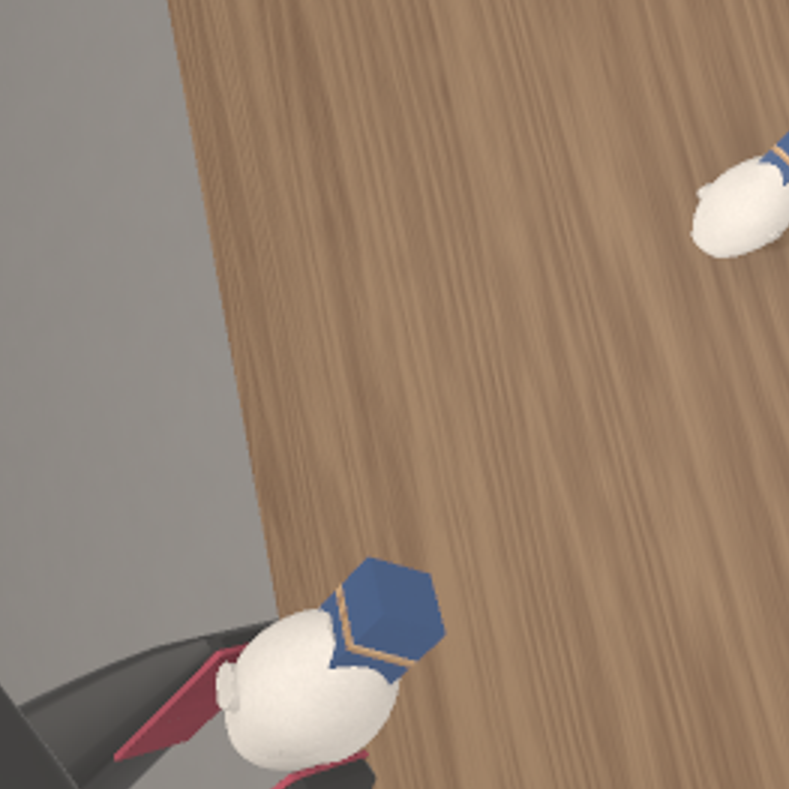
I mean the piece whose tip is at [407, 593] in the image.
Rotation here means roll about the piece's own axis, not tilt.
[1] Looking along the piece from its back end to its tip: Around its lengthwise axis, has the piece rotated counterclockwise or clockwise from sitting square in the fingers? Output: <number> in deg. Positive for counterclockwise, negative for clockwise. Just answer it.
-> 29.1
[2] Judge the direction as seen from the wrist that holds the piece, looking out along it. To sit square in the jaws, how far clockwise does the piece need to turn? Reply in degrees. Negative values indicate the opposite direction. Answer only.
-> 29.1
